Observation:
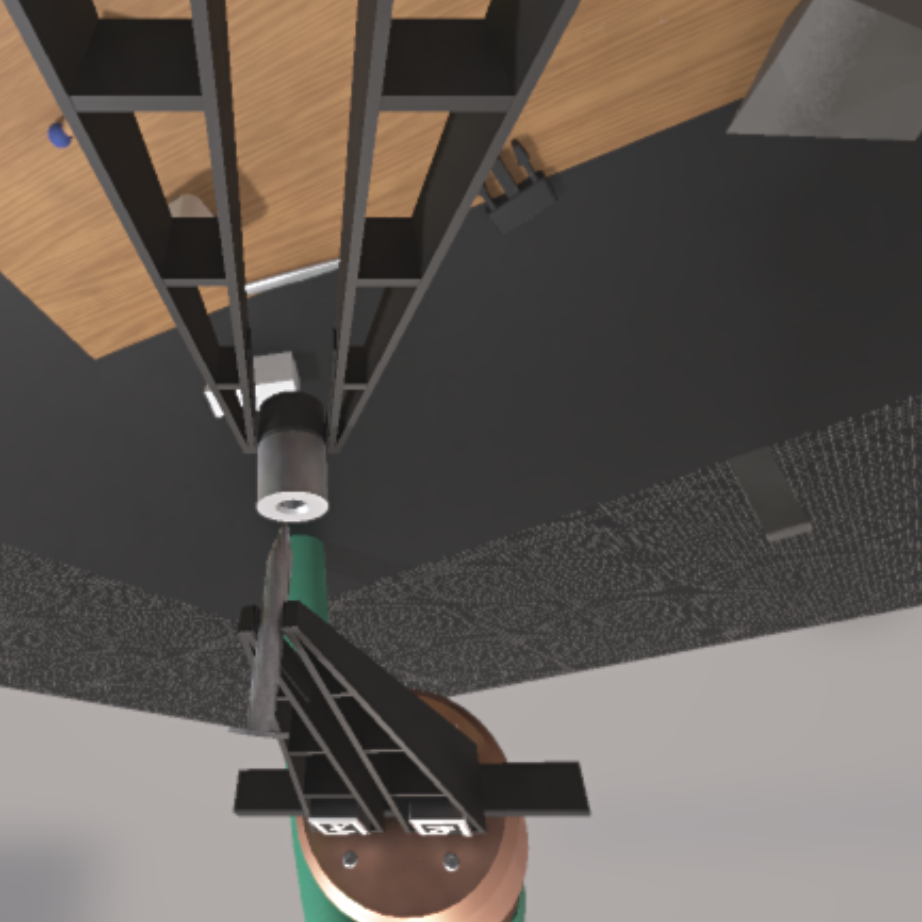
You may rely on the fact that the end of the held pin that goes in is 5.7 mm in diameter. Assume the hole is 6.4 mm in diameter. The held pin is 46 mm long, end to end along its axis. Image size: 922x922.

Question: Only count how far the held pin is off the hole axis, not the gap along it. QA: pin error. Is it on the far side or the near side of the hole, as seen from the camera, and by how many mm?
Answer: Near side, 5.7 mm
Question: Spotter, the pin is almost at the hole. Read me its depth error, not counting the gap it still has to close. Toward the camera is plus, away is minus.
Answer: +5.7 mm
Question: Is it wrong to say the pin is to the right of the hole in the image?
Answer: Yes
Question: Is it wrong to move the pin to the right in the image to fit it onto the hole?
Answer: No
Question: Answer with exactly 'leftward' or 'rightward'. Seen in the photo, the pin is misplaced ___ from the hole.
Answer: leftward
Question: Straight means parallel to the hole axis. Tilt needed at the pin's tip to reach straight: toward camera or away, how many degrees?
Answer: Away, 7°
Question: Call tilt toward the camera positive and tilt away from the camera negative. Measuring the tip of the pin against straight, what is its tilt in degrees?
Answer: +7°
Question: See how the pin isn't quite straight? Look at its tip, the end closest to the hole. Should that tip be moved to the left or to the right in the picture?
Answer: Left
